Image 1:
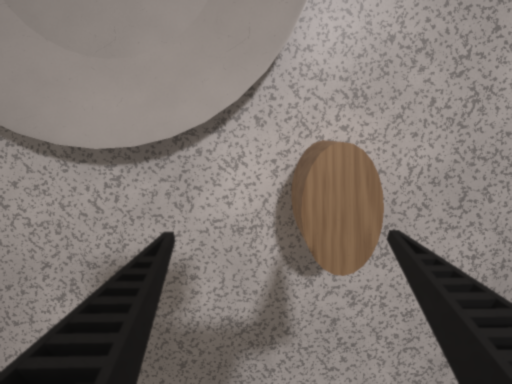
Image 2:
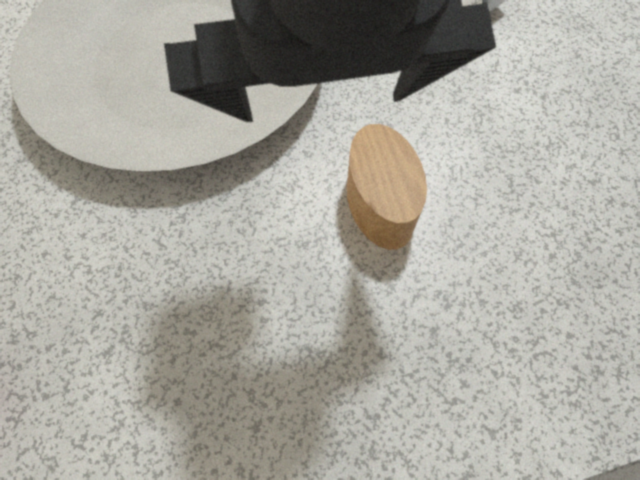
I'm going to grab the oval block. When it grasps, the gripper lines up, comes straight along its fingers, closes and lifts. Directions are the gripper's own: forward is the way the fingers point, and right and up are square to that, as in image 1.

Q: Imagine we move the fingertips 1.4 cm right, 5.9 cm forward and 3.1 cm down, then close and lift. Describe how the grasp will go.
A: A finger hits the oval block on the way in.

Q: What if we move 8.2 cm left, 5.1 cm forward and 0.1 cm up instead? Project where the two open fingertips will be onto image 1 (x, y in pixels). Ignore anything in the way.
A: (23, 165) and (173, 164)
